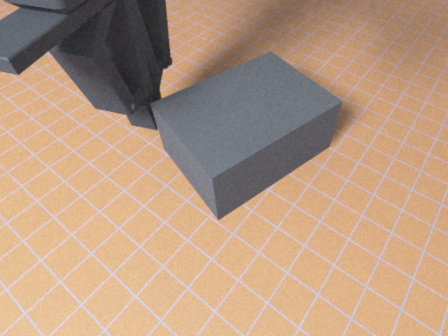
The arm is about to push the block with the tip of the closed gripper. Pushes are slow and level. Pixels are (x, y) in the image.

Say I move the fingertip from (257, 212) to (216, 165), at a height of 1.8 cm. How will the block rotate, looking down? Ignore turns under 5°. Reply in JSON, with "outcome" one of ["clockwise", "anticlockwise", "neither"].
{"outcome": "clockwise"}
